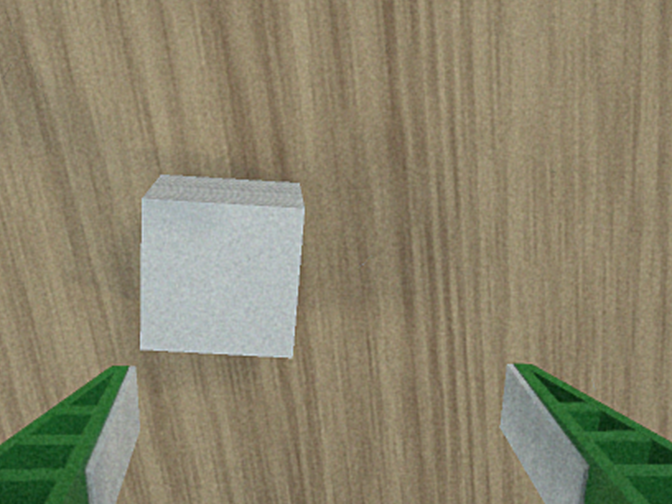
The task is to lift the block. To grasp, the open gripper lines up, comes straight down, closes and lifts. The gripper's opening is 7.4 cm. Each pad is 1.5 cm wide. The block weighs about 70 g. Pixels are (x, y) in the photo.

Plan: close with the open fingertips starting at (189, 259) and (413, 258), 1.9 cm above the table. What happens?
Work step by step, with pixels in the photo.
Way in: a finger hits the block at (181, 252).
Answer: A finger hits the block on the way in.
